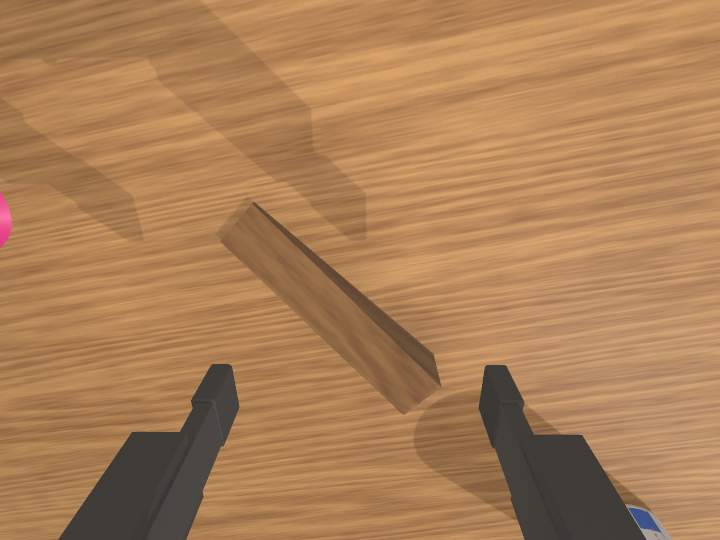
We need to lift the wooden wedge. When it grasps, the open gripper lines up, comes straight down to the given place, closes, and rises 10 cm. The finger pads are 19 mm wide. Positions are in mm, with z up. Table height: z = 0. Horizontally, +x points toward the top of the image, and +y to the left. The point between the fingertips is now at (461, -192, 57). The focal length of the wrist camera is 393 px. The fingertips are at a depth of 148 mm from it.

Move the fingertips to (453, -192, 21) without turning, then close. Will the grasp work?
No

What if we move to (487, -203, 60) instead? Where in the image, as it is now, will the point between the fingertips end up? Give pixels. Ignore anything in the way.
(389, 333)

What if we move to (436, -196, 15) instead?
(368, 367)
